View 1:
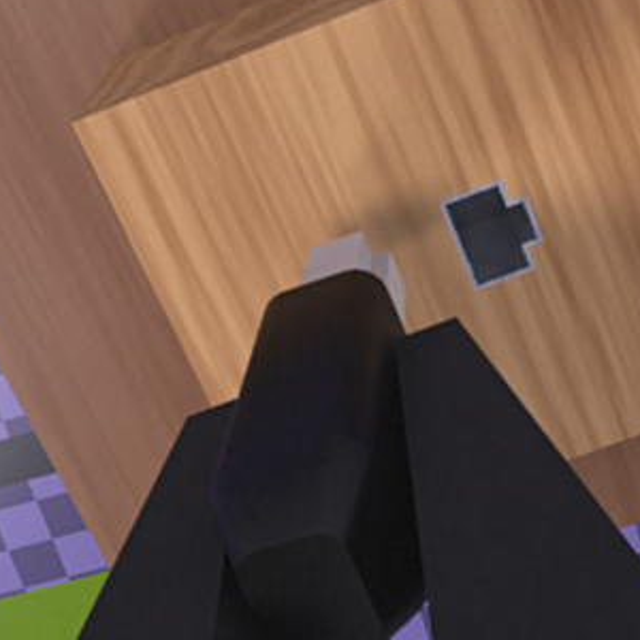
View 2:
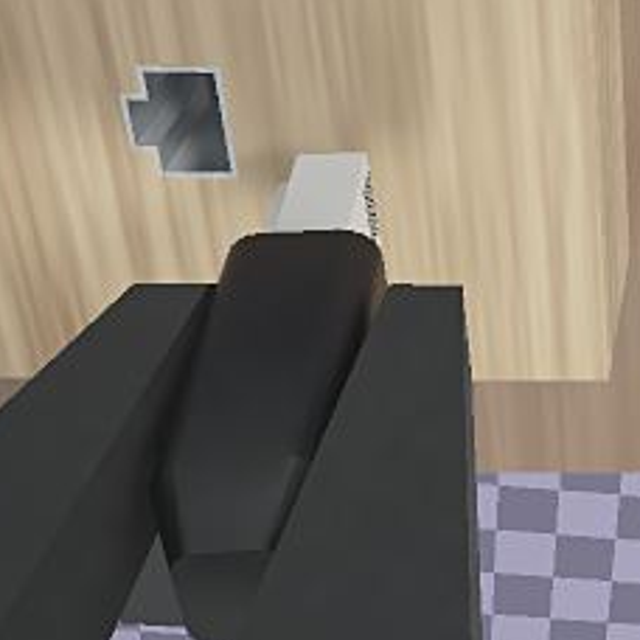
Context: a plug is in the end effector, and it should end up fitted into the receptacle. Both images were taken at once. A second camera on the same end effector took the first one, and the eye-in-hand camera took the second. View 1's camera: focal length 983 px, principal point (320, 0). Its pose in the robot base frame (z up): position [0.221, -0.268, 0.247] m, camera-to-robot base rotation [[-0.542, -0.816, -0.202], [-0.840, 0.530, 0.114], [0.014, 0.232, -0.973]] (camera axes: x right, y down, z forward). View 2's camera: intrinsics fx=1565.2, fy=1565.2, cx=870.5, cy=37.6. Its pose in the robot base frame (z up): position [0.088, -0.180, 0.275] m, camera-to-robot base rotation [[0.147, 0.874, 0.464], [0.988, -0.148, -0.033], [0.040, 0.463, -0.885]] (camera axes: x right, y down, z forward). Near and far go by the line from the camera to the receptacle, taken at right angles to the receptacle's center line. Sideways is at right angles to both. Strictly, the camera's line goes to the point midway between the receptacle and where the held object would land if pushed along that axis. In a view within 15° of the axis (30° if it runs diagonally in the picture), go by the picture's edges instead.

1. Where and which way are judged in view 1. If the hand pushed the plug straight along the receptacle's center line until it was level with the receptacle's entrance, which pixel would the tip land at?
(351, 252)

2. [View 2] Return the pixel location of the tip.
(340, 198)

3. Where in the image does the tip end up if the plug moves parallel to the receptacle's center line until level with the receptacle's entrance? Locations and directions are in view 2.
(357, 161)

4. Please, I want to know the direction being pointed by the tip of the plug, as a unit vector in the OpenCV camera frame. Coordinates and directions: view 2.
[-0.13, -0.53, 0.84]

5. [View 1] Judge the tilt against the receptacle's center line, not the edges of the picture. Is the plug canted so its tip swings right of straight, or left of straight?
Right

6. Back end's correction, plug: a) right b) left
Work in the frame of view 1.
a

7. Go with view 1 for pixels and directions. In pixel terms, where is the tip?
(354, 281)

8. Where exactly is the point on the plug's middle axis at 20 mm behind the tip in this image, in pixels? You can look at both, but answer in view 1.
(341, 376)

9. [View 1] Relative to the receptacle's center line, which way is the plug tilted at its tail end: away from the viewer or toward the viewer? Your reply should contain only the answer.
Toward

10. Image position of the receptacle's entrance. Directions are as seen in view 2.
(188, 123)

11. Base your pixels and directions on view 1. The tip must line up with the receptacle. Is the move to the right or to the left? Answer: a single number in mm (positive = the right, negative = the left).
+17.2

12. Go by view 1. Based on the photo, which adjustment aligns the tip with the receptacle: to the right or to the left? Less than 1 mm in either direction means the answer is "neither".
Right

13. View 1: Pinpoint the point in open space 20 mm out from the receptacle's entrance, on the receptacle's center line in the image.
(521, 323)

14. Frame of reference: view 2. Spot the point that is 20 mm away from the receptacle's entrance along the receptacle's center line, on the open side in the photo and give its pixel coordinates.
(112, 234)

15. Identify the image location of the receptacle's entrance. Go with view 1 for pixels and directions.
(487, 235)

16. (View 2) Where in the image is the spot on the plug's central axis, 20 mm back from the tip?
(305, 335)

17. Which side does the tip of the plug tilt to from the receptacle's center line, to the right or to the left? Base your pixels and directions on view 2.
Left
